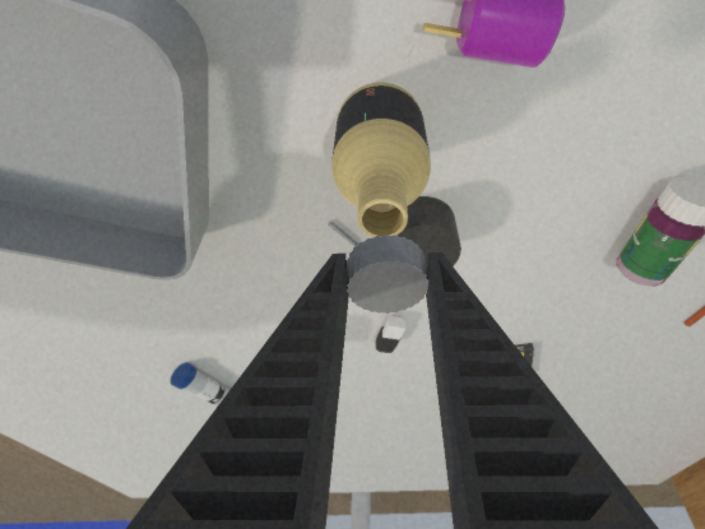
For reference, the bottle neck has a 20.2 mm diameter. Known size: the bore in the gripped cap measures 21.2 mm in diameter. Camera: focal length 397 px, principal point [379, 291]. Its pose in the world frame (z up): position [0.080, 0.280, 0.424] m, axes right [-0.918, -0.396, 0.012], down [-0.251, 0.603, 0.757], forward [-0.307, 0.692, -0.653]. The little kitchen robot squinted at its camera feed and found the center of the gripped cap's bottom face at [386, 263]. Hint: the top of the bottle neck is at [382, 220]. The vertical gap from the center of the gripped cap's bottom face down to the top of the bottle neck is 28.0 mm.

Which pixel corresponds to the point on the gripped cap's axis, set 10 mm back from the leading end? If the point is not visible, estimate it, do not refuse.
[387, 285]
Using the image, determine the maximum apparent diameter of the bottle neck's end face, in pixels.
48 px
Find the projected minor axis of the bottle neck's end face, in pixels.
38 px
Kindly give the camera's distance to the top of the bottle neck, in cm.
16.1 cm
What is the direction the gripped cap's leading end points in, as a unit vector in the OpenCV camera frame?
[-0.05, -0.77, 0.63]
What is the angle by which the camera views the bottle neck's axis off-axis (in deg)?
39 degrees
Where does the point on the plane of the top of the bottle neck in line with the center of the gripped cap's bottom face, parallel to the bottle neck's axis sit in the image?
[384, 213]
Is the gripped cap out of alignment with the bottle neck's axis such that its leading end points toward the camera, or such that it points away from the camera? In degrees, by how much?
toward, 2 degrees
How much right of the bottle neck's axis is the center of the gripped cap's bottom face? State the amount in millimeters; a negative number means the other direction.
0.8
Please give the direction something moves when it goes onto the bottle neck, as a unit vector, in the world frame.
[0.00, 0.00, -1.00]
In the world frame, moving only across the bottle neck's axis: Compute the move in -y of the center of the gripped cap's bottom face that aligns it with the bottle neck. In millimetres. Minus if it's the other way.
-3.5
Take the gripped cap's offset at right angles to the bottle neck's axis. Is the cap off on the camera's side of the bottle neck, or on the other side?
the camera's side
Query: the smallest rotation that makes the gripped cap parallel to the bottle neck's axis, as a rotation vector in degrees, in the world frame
[1, 3, 0]
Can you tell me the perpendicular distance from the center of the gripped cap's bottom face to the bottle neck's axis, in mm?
3.6 mm
